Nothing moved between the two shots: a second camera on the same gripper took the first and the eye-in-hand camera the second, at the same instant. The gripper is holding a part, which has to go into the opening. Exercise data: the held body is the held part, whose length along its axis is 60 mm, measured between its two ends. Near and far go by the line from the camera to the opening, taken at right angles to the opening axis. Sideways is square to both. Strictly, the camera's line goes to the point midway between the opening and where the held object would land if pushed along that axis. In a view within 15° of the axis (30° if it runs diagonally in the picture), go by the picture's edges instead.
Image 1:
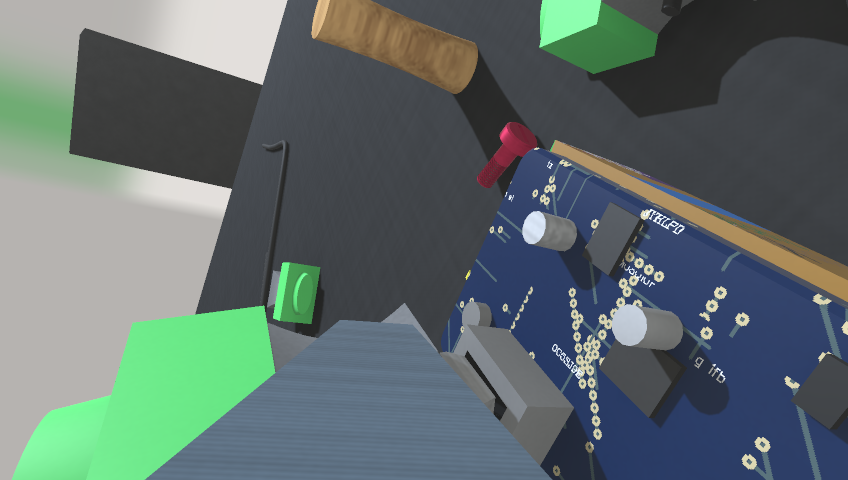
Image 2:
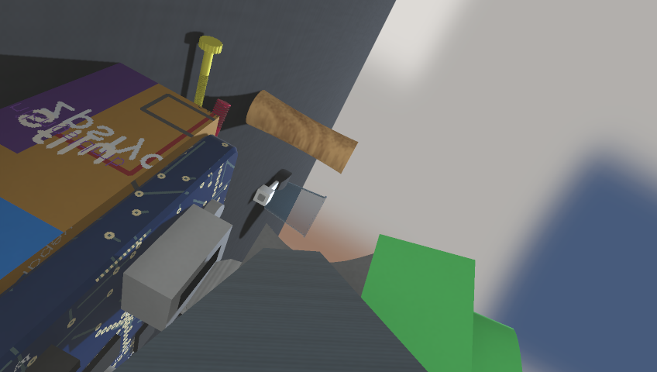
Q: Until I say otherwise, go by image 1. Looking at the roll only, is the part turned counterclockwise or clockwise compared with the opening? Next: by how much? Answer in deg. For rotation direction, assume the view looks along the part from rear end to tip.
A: Counterclockwise, 5.2 deg

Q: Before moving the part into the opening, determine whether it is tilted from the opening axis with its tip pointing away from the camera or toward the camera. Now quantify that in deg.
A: Toward, 11.9 deg

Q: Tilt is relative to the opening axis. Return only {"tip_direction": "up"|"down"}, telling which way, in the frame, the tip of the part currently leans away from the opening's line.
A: {"tip_direction": "up"}

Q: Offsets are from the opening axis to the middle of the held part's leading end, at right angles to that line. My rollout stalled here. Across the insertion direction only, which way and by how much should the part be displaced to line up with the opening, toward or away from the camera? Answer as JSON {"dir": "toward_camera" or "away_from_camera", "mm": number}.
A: {"dir": "away_from_camera", "mm": 2.1}

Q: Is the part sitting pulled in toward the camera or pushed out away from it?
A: Pulled in toward the camera, 2.1 mm.

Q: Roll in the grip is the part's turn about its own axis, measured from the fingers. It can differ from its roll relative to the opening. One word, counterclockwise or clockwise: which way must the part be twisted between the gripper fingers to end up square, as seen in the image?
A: clockwise
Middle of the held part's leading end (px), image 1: x=477, y=386
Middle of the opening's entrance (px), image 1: x=478, y=390
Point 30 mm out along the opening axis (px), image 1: x=303, y=383
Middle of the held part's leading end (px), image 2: x=203, y=289
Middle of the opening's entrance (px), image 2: x=200, y=276
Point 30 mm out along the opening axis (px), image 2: x=331, y=348
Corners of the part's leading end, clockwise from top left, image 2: x=215, y=261, x=218, y=274, x=189, y=318, x=185, y=306
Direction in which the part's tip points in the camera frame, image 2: [-0.95, -0.24, 0.19]
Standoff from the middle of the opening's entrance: 1.8 mm
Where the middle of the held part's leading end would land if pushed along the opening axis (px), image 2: x=195, y=285
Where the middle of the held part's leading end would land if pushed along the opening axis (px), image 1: x=486, y=387

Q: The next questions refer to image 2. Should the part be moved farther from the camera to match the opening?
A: No

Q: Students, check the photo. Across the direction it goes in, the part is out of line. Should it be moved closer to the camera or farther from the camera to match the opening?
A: Closer
